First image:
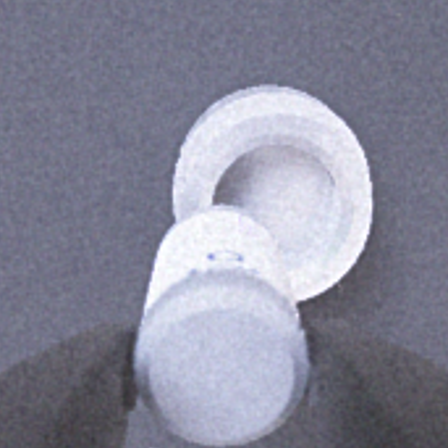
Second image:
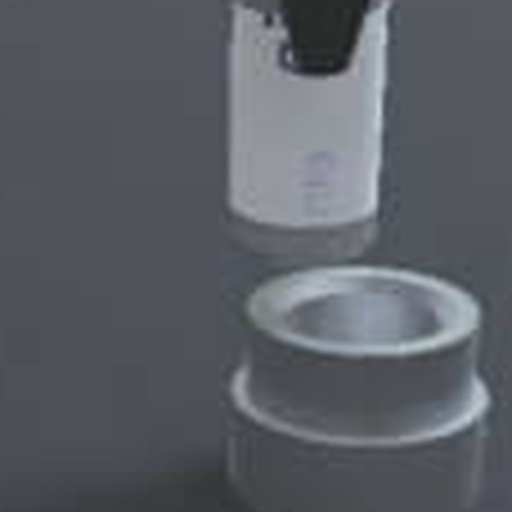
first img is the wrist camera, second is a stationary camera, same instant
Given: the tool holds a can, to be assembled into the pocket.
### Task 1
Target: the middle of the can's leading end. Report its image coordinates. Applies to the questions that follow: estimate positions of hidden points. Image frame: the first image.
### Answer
(220, 264)
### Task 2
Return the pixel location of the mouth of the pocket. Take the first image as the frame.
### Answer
(276, 213)
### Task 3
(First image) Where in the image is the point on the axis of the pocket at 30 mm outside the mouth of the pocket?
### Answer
(290, 264)
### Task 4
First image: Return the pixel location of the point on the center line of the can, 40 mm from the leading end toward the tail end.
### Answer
(221, 358)
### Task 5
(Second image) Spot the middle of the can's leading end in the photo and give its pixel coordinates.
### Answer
(300, 245)
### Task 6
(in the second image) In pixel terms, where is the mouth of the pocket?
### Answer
(362, 309)
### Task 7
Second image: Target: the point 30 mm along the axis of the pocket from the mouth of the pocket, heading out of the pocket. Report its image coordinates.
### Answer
(373, 107)
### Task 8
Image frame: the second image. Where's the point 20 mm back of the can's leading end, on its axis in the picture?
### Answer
(305, 113)
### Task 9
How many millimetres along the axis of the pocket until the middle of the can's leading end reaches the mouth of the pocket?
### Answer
6.5 mm
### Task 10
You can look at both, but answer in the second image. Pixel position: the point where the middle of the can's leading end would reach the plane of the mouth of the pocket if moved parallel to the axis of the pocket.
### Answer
(299, 287)
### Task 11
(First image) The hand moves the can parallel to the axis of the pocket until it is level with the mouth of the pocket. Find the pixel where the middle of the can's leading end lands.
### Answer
(219, 253)
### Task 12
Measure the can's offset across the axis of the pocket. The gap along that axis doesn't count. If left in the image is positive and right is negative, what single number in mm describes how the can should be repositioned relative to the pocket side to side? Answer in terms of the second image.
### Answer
-9.3 mm
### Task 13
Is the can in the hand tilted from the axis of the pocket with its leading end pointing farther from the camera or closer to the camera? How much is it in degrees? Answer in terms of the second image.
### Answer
0°
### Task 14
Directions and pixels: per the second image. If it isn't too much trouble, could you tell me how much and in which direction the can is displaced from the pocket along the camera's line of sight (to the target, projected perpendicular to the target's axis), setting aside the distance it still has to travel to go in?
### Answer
7.7 mm away from the camera
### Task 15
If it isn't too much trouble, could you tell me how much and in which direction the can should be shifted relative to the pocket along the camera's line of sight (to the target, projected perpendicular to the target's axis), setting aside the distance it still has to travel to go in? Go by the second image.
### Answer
7.7 mm toward the camera
